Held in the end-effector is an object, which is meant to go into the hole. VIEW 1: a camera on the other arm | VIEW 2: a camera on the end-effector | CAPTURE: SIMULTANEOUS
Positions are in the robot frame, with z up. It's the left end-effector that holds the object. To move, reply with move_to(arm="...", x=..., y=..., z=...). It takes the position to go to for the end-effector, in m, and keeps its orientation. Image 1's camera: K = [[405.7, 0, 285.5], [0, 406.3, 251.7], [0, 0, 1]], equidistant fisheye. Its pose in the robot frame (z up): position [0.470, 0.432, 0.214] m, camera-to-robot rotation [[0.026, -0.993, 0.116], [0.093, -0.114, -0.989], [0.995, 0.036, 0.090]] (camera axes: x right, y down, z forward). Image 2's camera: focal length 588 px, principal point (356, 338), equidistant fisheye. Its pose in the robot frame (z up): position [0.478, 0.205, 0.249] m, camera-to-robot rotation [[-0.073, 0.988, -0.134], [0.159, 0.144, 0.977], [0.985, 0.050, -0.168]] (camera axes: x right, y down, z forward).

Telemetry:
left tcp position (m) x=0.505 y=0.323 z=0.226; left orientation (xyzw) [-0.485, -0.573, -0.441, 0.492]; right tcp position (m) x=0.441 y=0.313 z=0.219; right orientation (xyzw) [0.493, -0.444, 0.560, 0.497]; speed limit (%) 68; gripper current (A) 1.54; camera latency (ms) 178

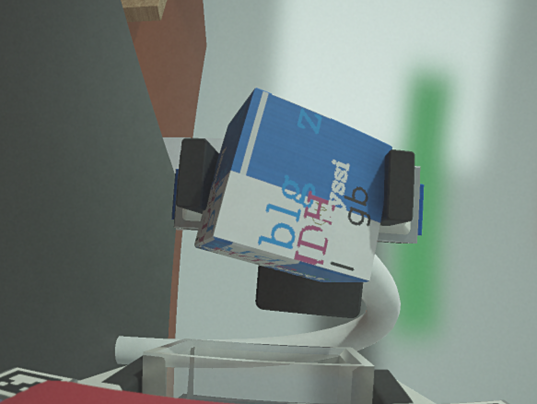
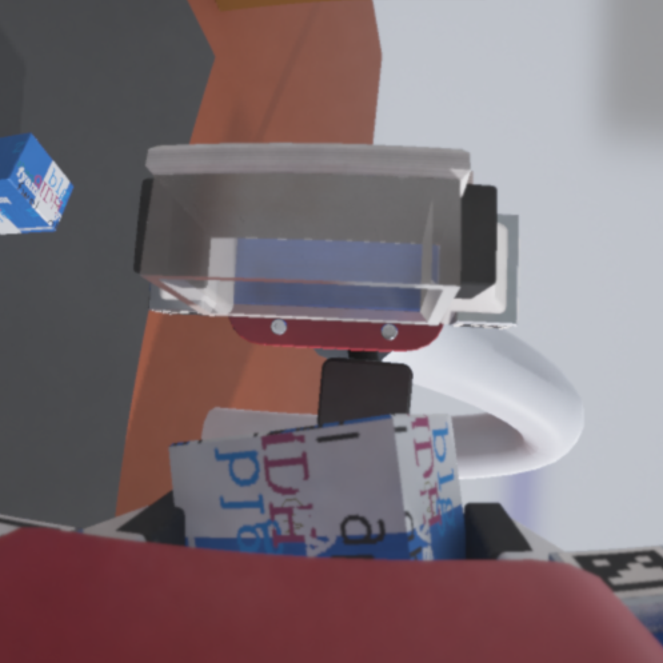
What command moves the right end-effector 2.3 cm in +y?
move_to(arm="right", x=0.441, y=0.336, z=0.219)

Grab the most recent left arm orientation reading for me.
[-0.485, -0.573, -0.441, 0.492]
